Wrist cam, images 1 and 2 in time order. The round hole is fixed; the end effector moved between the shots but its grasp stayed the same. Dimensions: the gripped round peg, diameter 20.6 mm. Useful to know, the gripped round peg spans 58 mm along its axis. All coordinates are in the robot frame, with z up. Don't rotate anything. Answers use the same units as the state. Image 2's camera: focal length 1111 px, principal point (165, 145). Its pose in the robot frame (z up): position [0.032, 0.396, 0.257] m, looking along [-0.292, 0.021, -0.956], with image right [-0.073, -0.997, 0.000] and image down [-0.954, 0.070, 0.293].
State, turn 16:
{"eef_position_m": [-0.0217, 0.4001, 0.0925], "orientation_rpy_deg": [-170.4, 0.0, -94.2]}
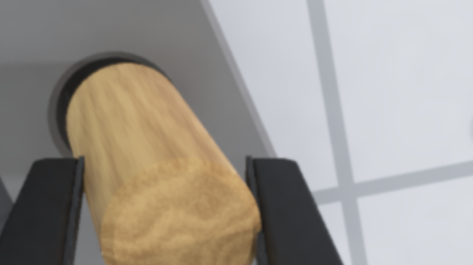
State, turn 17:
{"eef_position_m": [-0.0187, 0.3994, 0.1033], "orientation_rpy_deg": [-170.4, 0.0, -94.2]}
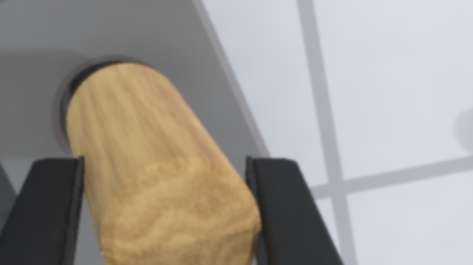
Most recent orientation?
[-170.4, 0.0, -94.2]
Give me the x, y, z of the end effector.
[-0.0187, 0.3994, 0.1033]
